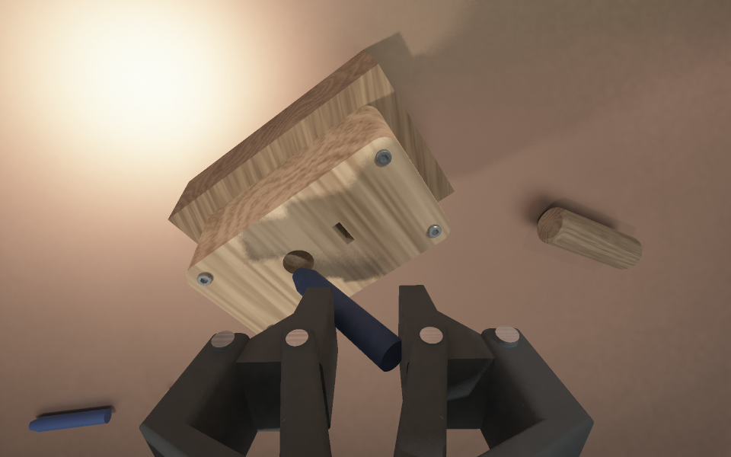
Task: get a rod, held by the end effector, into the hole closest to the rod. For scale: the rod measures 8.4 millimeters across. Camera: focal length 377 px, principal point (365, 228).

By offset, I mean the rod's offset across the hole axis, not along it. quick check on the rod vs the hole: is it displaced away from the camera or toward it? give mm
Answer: away from the camera, 3 mm
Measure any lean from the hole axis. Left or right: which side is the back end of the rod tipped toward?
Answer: Right
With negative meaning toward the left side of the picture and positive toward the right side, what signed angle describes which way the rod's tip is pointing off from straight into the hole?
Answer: -31°
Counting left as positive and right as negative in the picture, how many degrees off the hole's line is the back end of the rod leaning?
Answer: -31°
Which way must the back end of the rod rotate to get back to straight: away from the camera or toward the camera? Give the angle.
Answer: Away from the camera, 8°
